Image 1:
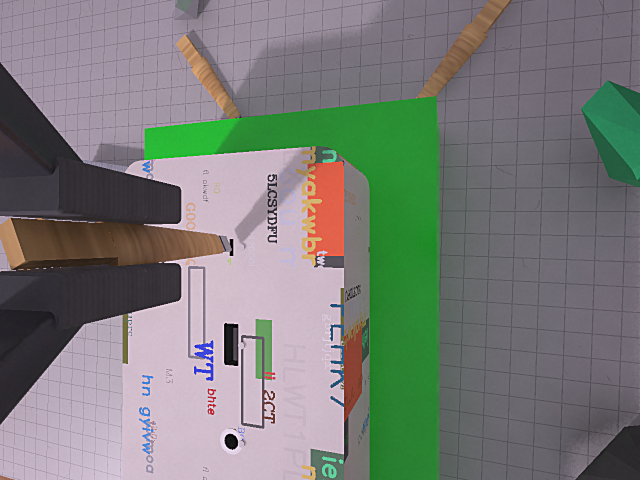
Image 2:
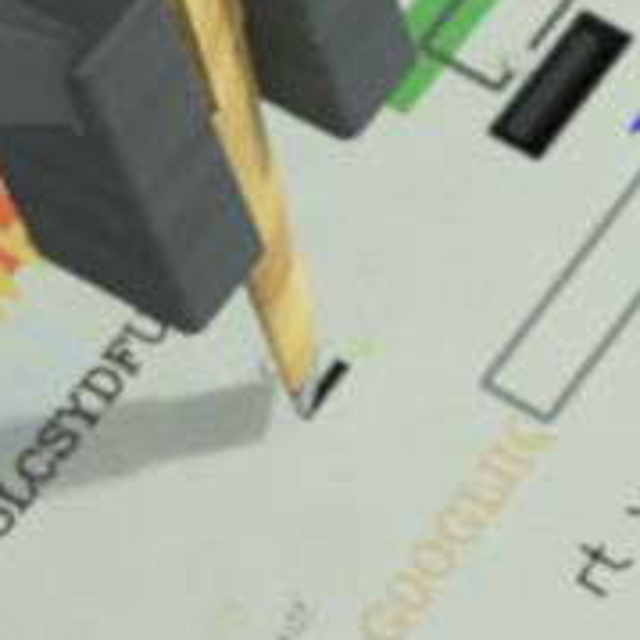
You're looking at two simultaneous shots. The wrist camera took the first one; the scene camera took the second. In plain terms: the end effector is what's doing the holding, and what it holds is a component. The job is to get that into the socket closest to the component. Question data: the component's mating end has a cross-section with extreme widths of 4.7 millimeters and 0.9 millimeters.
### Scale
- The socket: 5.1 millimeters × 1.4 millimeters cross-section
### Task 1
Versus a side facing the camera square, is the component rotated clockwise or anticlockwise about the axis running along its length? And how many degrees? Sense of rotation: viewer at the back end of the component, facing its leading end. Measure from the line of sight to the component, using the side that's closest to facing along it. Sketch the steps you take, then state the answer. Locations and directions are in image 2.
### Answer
Across its leading end, its midline runs from (301, 387) to (315, 388)
Square to the camera, that would run from (301, 389) to (314, 385)
So it's rolled about 26° clockwise
=> 26° clockwise

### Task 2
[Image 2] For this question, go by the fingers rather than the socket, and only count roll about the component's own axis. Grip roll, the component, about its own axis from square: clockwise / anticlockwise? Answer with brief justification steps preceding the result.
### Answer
Across its leading end, its midline runs from (301, 387) to (315, 388)
Square in the fingers, that would run from (303, 384) to (313, 390)
So it's rolled about 26° anticlockwise
=> Anticlockwise

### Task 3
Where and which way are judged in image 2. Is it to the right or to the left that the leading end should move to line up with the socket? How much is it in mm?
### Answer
0.9 mm right

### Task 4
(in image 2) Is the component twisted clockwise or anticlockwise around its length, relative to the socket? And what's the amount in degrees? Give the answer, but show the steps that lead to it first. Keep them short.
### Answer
Across its leading end, its midline runs from (301, 387) to (315, 388)
Matched to the socket, that would run from (303, 384) to (313, 390)
So it's rolled about 26° anticlockwise
=> 26° anticlockwise

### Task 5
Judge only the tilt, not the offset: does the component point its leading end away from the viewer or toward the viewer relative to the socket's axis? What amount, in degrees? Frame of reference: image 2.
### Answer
0°
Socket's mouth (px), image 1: (231, 247)
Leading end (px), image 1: (227, 243)
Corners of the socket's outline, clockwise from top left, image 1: (229, 238), (233, 238), (233, 256), (229, 256)
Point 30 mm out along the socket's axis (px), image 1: (161, 248)
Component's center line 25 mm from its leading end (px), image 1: (170, 243)
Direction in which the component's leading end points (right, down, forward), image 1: [0.31, 0.00, 0.95]
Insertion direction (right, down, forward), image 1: [0.31, 0.00, 0.95]
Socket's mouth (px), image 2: (322, 389)
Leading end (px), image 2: (308, 387)
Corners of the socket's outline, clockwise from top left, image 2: (336, 356), (352, 365), (308, 422), (292, 412)
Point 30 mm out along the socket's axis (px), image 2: (255, 170)
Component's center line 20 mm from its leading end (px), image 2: (263, 244)
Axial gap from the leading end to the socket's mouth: 2.0 mm
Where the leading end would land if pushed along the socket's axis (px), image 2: (312, 400)
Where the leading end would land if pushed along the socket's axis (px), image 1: (231, 243)
